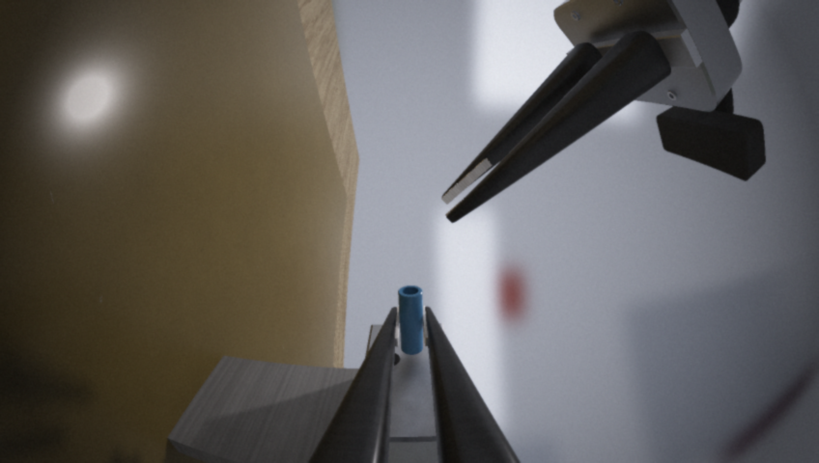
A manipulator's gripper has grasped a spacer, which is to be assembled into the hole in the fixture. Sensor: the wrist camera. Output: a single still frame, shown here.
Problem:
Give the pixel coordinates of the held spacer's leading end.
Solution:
(411, 347)
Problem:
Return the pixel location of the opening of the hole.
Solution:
(388, 359)
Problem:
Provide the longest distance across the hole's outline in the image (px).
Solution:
24 px
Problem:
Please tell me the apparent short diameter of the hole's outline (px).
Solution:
15 px
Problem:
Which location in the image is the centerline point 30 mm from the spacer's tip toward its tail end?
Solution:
(410, 291)
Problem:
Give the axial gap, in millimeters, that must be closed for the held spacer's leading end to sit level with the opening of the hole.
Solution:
5 mm
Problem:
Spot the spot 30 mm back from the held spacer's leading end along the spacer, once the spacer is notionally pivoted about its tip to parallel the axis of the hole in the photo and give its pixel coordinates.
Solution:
(410, 291)
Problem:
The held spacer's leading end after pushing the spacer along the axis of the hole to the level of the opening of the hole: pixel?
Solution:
(412, 355)
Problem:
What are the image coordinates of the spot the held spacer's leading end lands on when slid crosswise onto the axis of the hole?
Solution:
(387, 351)
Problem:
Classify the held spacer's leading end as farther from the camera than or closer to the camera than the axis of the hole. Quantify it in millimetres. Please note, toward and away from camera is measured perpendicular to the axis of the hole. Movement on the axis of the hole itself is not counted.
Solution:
farther, 2 mm
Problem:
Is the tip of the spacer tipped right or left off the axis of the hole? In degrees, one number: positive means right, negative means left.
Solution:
0
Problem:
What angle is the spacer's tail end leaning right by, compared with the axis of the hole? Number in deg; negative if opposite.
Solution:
0
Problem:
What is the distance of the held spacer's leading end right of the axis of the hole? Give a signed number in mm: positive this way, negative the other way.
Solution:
11
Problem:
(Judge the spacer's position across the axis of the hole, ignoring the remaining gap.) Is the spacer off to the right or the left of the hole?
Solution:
It's off to the right.
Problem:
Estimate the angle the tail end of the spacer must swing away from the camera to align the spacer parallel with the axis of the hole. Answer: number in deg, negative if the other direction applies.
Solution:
0
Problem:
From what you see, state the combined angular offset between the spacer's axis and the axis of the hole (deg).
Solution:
0 deg
